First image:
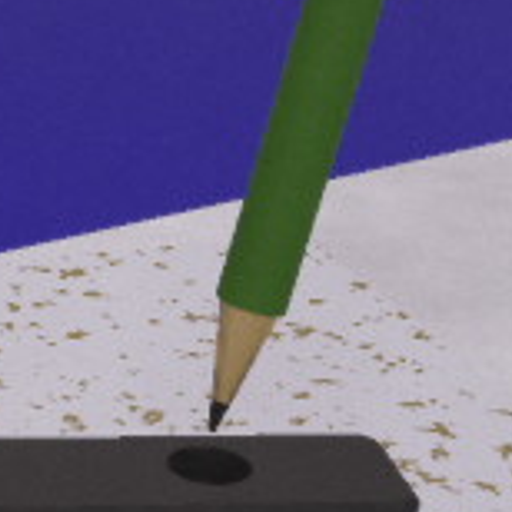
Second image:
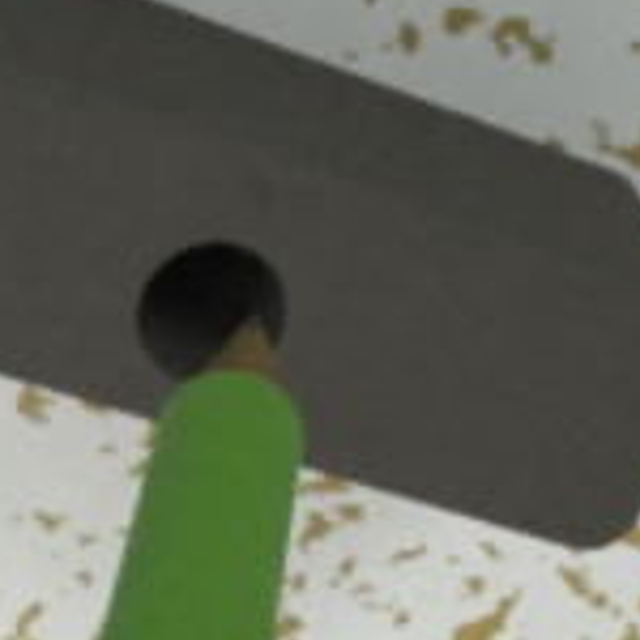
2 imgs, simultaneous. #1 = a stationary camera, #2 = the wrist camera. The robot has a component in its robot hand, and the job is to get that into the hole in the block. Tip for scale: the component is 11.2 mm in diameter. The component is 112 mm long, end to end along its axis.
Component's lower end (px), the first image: (211,430)
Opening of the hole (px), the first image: (209,465)
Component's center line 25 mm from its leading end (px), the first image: (257,281)
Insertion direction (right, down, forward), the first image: [-0.04, 0.94, 0.35]
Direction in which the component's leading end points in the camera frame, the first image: [-0.24, 0.94, 0.26]
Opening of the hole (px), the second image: (211,315)
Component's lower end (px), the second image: (255,319)
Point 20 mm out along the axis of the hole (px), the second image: (238,425)
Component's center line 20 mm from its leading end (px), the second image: (231,431)
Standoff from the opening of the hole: 8.0 mm
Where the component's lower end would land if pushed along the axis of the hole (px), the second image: (243,278)
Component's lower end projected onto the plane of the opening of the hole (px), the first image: (207,477)
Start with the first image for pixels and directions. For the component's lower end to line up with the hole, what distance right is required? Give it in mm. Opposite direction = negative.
0.1
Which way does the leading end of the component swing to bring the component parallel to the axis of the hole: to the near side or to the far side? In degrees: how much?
7 deg to the far side
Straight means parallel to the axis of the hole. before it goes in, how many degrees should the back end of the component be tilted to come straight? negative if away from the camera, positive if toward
+7°
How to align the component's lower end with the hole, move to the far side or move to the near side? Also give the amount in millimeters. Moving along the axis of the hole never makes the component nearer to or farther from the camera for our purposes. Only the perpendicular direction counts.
4.3 mm to the far side
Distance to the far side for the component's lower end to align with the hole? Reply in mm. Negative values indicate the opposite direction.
4.3
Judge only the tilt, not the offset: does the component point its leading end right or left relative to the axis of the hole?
Left
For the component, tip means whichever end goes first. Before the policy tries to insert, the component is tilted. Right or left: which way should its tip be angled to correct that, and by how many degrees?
Right, 11 degrees
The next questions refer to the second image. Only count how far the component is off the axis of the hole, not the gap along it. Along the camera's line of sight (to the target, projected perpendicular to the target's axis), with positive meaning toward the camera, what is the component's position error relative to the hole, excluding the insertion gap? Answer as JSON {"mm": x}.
{"mm": 2.5}
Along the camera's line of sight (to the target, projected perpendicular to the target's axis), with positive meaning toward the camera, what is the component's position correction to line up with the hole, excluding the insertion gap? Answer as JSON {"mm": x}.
{"mm": -2.5}
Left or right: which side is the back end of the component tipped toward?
Left
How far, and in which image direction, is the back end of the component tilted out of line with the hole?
12° to the left
